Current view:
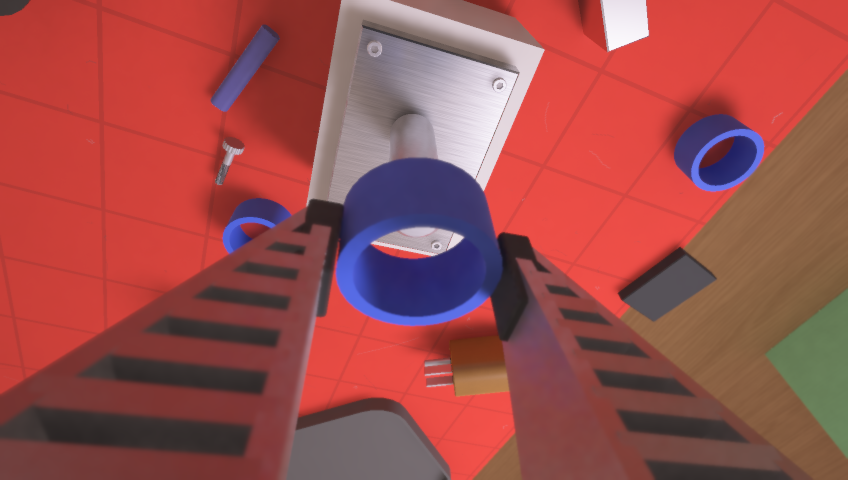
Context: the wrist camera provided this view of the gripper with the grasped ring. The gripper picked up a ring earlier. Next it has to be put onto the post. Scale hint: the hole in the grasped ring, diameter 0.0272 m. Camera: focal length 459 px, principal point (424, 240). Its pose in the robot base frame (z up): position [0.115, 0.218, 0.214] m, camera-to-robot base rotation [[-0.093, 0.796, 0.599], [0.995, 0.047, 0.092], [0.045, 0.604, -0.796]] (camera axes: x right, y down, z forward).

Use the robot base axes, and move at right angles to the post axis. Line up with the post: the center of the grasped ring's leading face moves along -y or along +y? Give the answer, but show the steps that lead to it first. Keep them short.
Move right ≈ 0.4 mm, along [-0.13, 0.99, 0.00]
Move farther from the camera ≈ 8.7 mm, along [0.99, 0.13, 0.00]
y: 0.4 × 0.99 + 8.7 × 0.13 = 1.5 mm
Answer: +y

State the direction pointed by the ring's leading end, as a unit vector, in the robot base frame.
[-0.11, -0.02, -0.99]

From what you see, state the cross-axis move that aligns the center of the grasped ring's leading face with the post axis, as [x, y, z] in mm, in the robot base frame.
[8.6, 1.5, 0.0]

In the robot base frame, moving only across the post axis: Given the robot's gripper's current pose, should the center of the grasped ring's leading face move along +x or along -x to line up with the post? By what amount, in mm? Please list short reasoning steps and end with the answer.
Move right ≈ 0.4 mm, along [-0.13, 0.99, 0.00]
Move farther from the camera ≈ 8.7 mm, along [0.99, 0.13, 0.00]
x: 0.4 × -0.13 + 8.7 × 0.99 = 8.6 mm
Answer: 8.6 mm +x

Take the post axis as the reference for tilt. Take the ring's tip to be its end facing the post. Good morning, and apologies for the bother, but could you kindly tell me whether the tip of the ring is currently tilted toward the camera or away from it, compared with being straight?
Toward

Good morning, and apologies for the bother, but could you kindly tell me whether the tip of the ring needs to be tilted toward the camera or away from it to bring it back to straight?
Away

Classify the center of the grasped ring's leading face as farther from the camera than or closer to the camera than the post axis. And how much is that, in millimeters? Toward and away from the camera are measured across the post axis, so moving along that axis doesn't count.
8.7 mm closer

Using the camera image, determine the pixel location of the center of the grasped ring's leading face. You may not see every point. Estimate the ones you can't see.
(415, 217)

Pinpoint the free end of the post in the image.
(417, 217)

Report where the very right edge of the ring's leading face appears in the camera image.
(487, 213)

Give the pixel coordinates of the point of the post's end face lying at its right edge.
(440, 216)

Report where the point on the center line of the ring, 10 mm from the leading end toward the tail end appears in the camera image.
(417, 248)

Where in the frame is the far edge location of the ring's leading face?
(418, 267)

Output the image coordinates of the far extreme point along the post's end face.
(418, 236)

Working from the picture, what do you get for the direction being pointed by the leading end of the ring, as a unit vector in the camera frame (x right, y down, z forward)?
[-0.06, -0.69, 0.72]

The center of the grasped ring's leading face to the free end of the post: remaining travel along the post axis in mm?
12.7 mm

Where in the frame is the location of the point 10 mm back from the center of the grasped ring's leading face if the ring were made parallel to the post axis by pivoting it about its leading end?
(417, 244)

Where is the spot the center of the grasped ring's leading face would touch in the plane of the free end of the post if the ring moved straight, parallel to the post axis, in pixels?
(414, 189)
